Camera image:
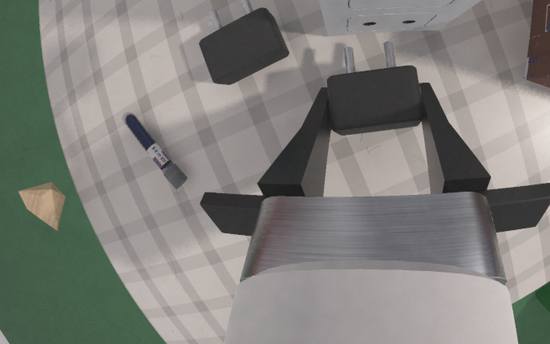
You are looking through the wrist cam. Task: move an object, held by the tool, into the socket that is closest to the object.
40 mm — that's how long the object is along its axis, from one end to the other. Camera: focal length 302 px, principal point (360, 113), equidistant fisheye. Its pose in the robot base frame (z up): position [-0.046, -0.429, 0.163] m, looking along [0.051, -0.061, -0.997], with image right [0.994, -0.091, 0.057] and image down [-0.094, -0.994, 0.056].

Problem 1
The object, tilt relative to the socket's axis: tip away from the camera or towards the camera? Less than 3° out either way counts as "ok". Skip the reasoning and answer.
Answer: Away
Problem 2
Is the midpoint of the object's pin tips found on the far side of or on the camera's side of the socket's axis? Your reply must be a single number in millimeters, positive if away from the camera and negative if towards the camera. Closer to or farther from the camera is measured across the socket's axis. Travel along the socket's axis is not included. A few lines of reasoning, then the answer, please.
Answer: Tip at (368, 45), socket at (389, 22)
Gap along the axis ≈ 9.9 mm
Pushed straight in, it lands at (366, 25)
Its miss has a component of 0.6 px away from the camera
Scale that way ≈ 0.47 px/mm
Offset = 0.6 / 0.47 = 1.3 mm
Answer: +1.3
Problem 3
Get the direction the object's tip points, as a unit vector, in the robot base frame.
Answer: [-0.01, 0.97, -0.23]
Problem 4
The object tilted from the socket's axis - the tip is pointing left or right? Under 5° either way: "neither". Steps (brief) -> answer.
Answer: Tip at (368, 45)
30 mm back along its center line: (375, 106)
If it were straight, that would be at (373, 107)
The difference has a component of 3.1 px right
At about 2.16 px/mm, that's 3.1 / 2.16 = 1.4 mm
Its rear end leans asin(1.4 / 30) = 3° that way, so its tip points left
Answer: neither
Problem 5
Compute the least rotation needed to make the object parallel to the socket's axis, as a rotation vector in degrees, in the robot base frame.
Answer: [13, 0, -1]
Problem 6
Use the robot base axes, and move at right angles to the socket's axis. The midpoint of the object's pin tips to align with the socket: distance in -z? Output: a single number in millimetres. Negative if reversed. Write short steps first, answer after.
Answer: Move right ≈ 11.1 mm, along [0.99, -0.01, 0.13]
Move away from the camera ≈ -1.2 mm, along [0.13, 0.00, -0.99]
z: 11.1 × 0.13 + -1.2 × -0.99 = 2.6 mm
Answer: -2.6
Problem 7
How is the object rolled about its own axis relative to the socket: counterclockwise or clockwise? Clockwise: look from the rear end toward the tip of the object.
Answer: Counterclockwise
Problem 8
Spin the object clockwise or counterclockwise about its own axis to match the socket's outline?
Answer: Clockwise
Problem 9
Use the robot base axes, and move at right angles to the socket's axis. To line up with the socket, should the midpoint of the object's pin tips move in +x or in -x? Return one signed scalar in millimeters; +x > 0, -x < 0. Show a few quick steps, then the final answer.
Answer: Move right ≈ 11.1 mm, along [0.99, -0.01, 0.13]
Move away from the camera ≈ -1.2 mm, along [0.13, 0.00, -0.99]
x: 11.1 × 0.99 + -1.2 × 0.13 = 10.8 mm
Answer: +10.8
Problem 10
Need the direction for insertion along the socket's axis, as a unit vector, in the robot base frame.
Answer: [0.01, 1.00, 0.00]
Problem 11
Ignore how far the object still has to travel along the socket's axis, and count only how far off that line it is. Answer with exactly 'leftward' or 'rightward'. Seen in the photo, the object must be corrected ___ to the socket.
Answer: rightward
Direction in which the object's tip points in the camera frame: [-0.11, -0.98, 0.17]
